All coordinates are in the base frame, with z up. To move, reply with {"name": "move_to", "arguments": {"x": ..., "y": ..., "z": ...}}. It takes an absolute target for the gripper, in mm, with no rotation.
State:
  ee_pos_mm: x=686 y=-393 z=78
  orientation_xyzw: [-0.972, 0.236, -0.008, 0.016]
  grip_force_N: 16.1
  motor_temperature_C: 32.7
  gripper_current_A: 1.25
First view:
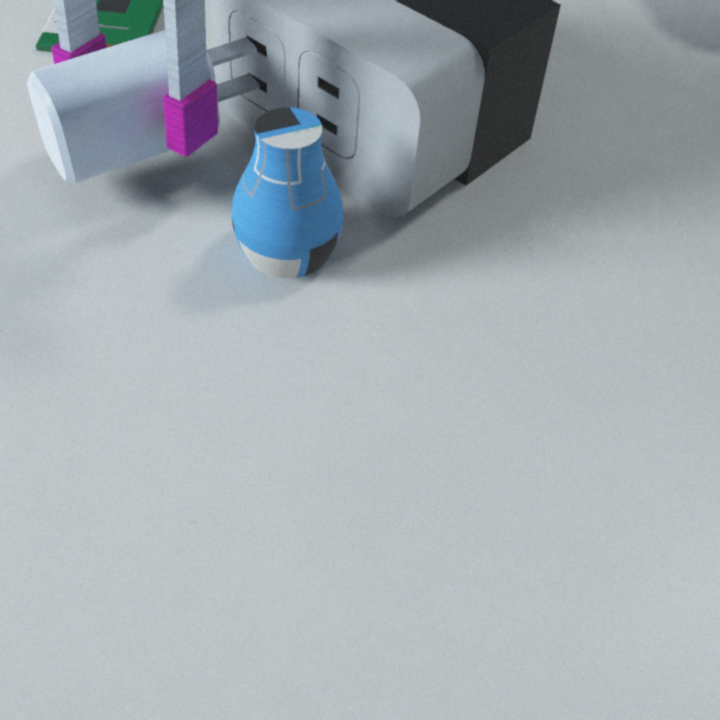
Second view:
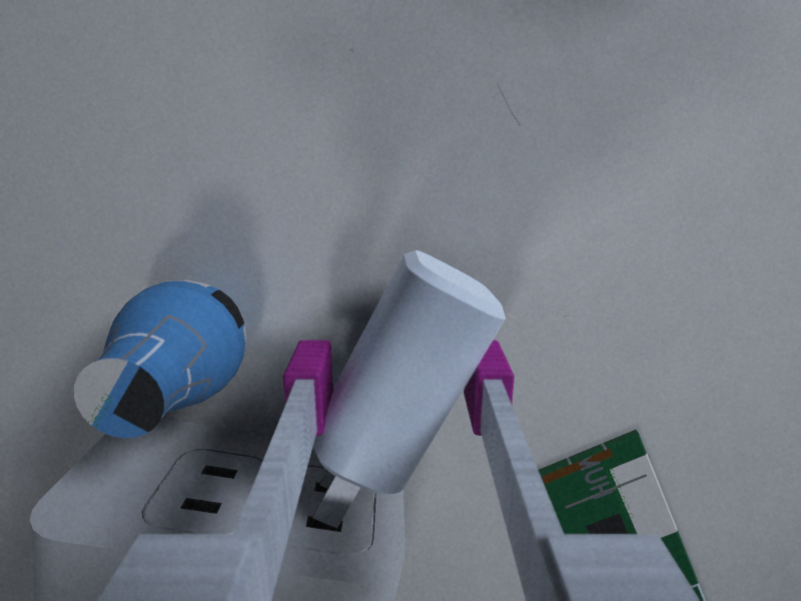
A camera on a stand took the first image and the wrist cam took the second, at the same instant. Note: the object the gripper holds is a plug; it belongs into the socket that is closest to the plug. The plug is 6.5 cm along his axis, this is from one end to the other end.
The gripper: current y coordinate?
-393
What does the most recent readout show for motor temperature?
32.7 C
